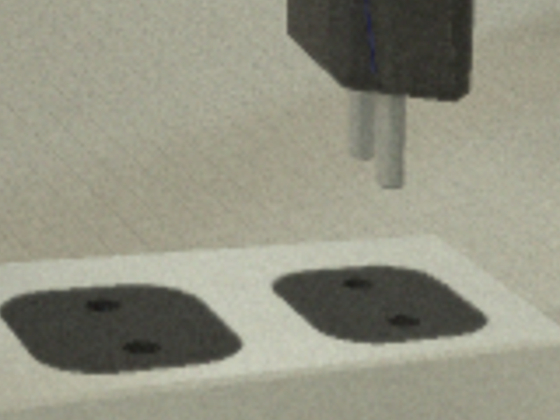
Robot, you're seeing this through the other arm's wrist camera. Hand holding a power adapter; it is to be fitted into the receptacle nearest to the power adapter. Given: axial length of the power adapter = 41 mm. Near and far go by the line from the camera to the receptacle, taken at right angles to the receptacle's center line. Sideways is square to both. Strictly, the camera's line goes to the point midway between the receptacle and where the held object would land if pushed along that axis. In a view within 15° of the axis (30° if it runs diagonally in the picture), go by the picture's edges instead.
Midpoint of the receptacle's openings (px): (380, 302)
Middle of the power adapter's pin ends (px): (375, 171)
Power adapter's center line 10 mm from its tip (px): (376, 110)
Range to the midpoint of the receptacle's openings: 30.6 cm
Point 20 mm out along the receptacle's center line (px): (373, 190)
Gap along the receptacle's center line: 23.7 mm
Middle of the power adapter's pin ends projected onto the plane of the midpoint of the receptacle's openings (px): (384, 306)
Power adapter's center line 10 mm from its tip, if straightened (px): (371, 111)
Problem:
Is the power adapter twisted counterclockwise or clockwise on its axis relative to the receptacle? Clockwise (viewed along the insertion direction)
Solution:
Clockwise
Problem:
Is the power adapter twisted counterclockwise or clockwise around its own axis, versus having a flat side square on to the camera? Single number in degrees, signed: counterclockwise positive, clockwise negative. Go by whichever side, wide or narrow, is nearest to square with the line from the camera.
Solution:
14
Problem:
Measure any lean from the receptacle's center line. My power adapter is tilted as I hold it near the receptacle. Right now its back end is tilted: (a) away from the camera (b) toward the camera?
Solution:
a
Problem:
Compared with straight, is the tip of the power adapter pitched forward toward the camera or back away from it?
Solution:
The tip is pitched forward toward the camera.
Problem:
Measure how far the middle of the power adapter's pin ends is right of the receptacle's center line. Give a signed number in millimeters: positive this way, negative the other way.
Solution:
0.6
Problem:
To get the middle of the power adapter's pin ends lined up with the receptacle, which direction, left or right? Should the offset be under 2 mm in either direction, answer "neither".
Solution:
neither
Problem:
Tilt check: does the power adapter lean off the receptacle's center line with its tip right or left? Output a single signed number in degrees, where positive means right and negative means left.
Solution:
-4
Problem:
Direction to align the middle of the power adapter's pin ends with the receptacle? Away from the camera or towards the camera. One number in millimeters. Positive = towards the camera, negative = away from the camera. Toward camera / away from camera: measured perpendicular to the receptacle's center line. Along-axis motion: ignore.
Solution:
-2.0
